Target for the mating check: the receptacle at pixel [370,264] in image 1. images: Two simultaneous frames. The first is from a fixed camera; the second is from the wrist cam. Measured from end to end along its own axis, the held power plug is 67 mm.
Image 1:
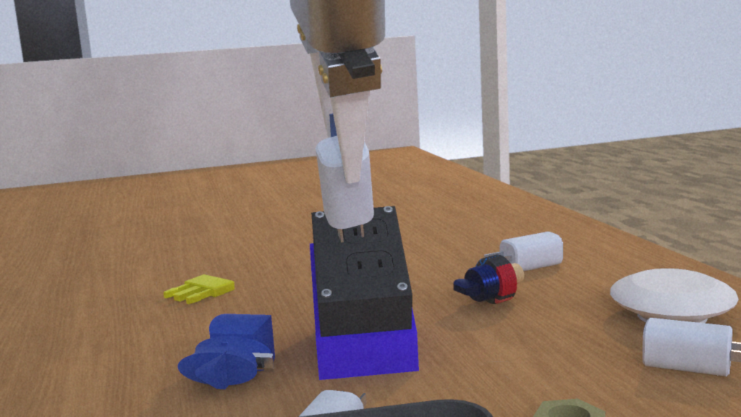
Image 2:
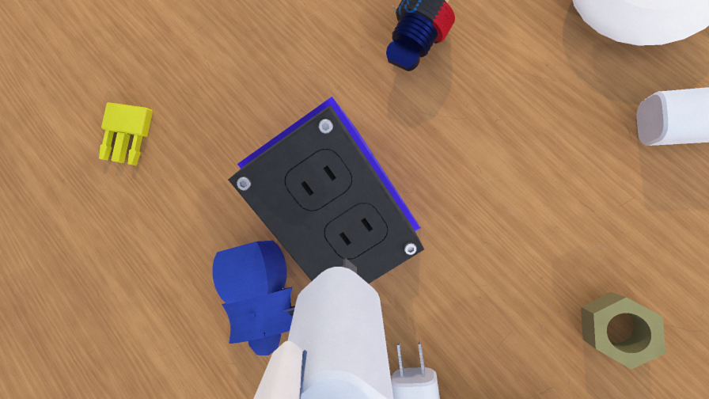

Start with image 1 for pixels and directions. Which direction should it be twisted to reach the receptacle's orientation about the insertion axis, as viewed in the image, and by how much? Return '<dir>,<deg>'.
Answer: clockwise,11.3
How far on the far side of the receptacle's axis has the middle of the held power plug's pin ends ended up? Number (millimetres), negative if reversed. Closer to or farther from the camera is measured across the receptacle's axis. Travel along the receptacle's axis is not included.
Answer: -2.5
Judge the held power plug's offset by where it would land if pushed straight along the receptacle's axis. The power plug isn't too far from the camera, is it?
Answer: No, it isn't.
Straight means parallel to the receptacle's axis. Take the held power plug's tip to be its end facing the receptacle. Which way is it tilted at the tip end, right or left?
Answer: right
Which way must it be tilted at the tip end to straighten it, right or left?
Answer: left
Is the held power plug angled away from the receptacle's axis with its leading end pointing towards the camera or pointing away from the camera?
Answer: away
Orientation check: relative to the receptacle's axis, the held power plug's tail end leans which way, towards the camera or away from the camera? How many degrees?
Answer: 1.8° towards
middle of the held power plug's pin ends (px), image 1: (351, 236)
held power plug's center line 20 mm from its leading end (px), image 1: (348, 211)
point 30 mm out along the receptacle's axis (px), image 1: (369, 227)
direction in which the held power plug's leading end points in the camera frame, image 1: [0.06, 0.74, 0.67]
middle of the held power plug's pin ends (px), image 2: (339, 272)
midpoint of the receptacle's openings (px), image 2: (356, 231)
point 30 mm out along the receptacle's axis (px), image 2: (359, 260)
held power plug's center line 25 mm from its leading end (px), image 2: (337, 311)
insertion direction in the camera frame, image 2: [-0.04, -0.30, 0.95]
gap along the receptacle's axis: 25.7 mm
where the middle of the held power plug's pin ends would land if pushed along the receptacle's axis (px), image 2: (339, 246)
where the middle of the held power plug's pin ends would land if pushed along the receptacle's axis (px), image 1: (352, 267)
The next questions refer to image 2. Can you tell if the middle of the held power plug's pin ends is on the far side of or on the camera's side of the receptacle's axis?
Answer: far side
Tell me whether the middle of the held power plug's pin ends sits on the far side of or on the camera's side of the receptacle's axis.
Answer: far side
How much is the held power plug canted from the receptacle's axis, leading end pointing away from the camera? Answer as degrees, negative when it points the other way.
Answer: -2.8
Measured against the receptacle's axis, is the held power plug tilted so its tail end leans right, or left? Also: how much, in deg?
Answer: 1.5° left
